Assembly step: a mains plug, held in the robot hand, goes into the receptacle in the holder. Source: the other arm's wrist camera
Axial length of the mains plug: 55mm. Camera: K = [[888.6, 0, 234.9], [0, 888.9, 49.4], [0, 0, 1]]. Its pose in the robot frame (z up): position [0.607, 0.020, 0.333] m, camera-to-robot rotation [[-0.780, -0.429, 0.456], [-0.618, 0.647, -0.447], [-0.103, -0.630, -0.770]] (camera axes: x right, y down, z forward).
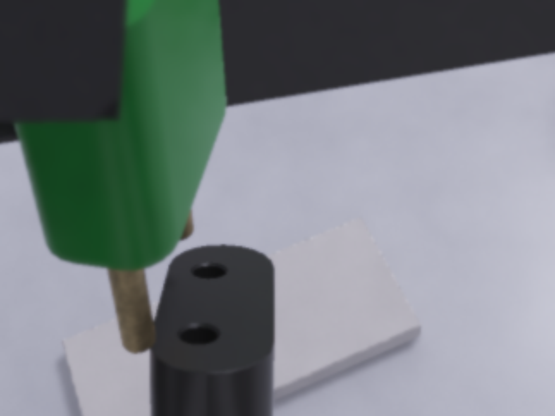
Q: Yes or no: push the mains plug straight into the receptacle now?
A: No. Swing the mains plug's rear end 4.8° to the right and 23.7° further from the camera, pivoting on its tip. Twist it 10.8° anticlockwise, as seen from its rear end. Shift the mains plug 6.1 mm to the right and 4.4 mm further from the camera. Then guide it straight in.

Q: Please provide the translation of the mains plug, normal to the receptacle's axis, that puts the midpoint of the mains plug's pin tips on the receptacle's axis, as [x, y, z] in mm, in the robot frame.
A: [-2.1, -6.2, -3.6]

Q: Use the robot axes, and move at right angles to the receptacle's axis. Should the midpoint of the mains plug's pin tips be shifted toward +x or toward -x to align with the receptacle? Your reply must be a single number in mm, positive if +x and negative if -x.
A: -2.1

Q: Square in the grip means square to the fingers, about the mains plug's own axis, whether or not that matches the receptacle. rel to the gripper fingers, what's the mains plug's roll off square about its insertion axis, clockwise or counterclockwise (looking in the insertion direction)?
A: clockwise

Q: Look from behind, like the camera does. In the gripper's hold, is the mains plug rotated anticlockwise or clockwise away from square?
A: It's rotated clockwise by 12.9 degrees.

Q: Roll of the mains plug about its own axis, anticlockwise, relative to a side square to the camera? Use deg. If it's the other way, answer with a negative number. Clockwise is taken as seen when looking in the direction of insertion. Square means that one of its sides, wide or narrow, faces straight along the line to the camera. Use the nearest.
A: -23.4

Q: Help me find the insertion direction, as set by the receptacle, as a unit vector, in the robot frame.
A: [-0.33, 0.55, -0.77]

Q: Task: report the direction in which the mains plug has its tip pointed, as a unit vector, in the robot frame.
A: [-0.13, 0.24, -0.96]

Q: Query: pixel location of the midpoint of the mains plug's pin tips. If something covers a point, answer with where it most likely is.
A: (160, 283)

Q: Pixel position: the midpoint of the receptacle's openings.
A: (204, 299)

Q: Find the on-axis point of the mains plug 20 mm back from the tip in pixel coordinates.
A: (143, 175)

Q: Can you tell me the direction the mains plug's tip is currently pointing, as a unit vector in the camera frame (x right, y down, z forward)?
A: [0.05, 0.82, 0.57]

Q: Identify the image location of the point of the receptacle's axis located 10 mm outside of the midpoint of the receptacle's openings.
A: (204, 233)

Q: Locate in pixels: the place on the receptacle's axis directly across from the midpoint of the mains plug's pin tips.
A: (204, 268)

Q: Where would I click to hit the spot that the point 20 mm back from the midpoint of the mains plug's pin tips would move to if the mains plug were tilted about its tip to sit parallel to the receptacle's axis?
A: (159, 142)

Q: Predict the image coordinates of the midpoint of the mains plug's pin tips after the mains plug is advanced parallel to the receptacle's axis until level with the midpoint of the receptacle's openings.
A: (160, 315)

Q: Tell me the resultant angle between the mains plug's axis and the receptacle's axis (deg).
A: 24.2
